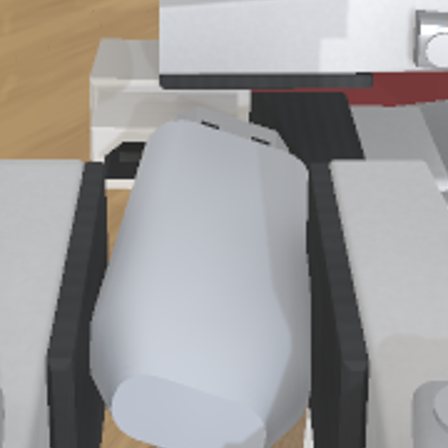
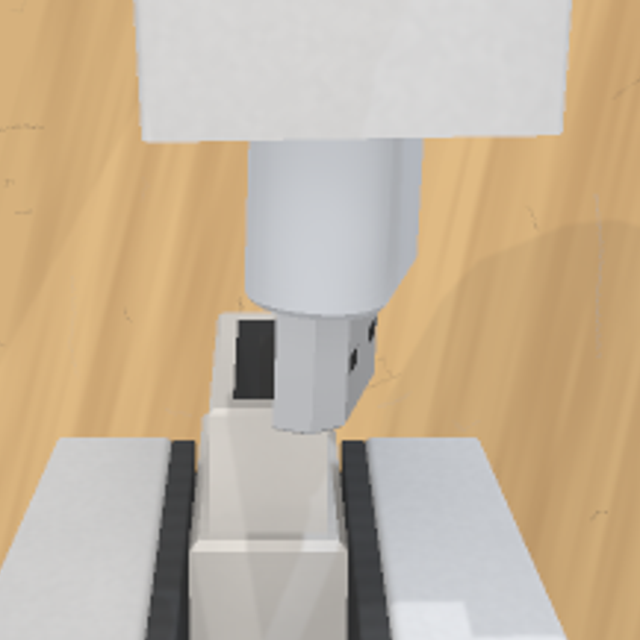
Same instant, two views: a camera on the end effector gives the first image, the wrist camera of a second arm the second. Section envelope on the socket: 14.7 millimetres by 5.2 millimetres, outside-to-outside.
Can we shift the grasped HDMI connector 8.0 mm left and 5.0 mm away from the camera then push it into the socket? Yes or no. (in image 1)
No. Tilt the grasped HDMI connector's tail end 3.6 degrees right, pivoting on its leading end. Twist it 16.5 degrees counterclockwise, as seen from its tail end. Then make that move, and slide it straight in.
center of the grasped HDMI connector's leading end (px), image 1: (232, 133)
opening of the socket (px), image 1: (164, 161)
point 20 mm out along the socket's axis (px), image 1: (150, 259)
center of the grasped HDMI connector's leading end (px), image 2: (329, 396)
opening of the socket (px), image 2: (268, 356)
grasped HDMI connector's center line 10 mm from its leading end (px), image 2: (335, 264)
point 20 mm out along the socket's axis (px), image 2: (268, 111)
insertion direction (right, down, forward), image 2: [0.00, 0.96, 0.27]
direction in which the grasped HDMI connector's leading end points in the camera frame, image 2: [-0.03, 0.98, 0.21]
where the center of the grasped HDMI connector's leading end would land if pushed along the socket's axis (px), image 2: (329, 406)
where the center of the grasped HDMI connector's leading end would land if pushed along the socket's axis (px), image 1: (232, 130)

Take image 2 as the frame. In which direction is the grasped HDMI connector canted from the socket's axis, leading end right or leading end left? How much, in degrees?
1.8 degrees left

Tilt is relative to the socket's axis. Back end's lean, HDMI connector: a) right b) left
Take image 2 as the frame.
a

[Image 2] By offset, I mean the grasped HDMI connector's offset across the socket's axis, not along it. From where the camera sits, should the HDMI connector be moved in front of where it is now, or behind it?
behind

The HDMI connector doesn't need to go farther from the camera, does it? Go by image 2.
Yes, it does.
